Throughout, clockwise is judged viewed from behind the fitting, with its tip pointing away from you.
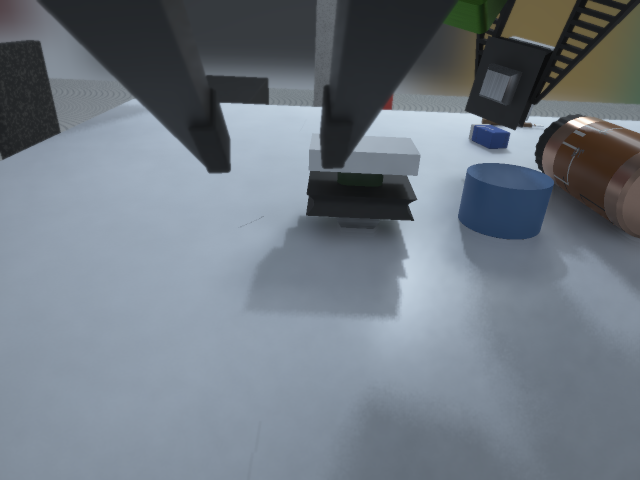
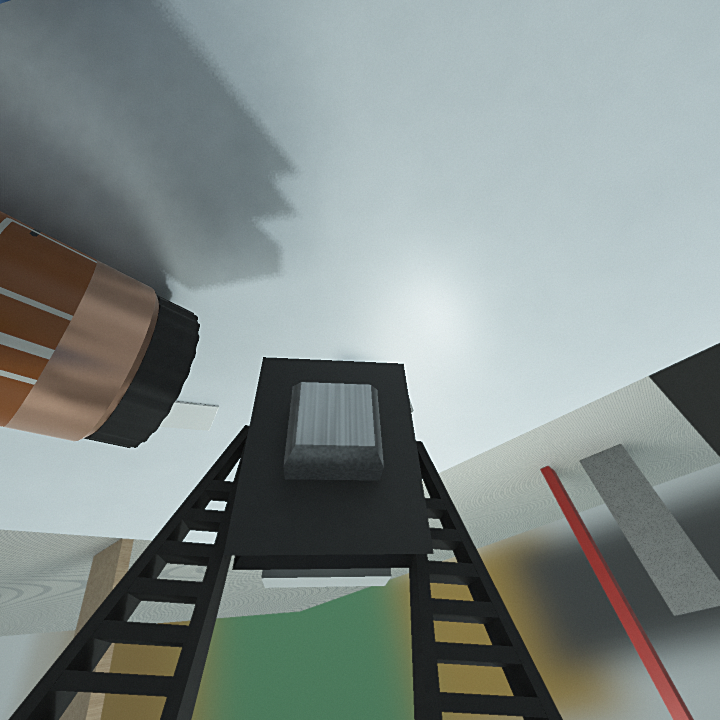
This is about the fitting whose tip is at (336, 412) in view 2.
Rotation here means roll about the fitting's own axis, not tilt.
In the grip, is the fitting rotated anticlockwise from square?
No
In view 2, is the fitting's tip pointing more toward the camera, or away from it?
Toward
